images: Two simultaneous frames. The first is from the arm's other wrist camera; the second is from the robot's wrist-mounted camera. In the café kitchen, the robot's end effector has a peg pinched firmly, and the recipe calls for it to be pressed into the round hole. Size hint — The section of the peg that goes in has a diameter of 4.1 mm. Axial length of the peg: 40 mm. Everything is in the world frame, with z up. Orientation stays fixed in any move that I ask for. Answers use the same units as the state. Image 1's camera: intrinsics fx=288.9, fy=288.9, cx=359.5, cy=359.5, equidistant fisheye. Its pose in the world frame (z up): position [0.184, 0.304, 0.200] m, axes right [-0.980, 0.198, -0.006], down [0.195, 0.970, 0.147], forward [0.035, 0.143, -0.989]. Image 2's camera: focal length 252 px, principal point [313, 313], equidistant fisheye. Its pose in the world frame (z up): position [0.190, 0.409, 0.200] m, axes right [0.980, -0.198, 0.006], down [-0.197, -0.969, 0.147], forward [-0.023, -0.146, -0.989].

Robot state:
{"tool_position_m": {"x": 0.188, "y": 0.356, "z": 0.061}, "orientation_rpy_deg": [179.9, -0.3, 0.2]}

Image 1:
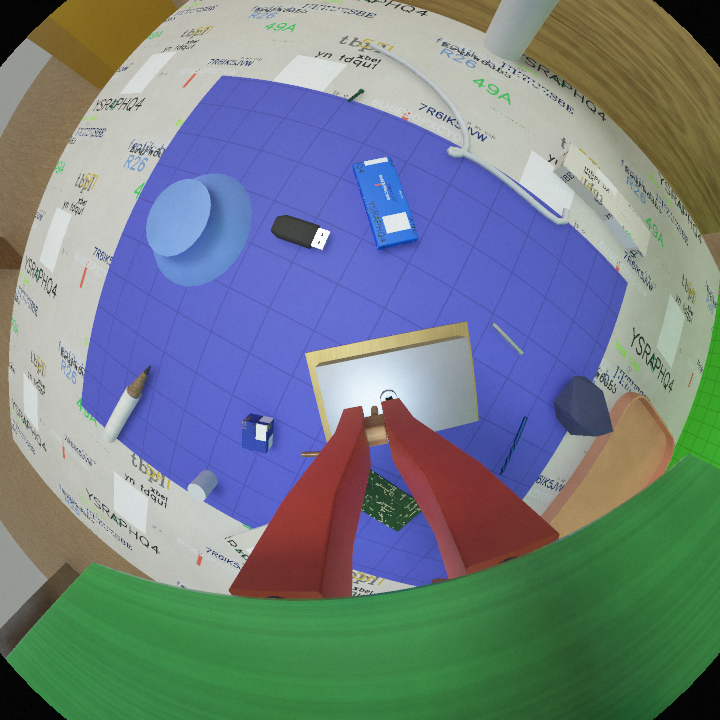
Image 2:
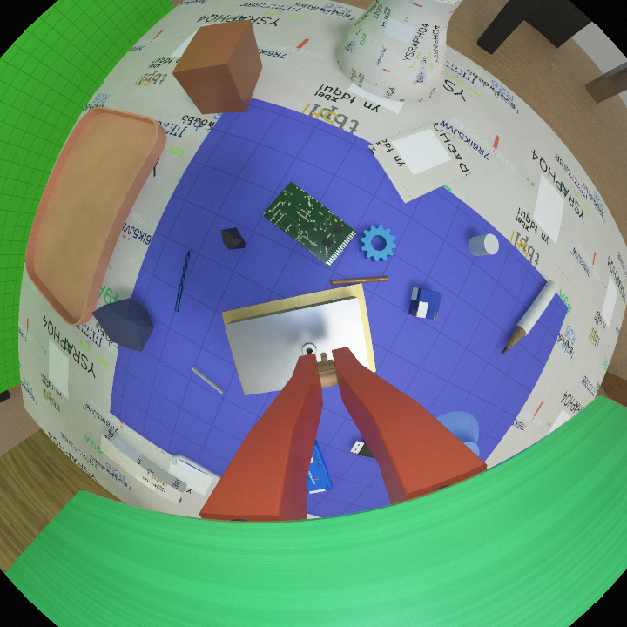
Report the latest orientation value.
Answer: [179.9, -0.3, 0.2]
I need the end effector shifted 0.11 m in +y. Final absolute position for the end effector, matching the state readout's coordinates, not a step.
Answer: {"x": 0.188, "y": 0.466, "z": 0.061}
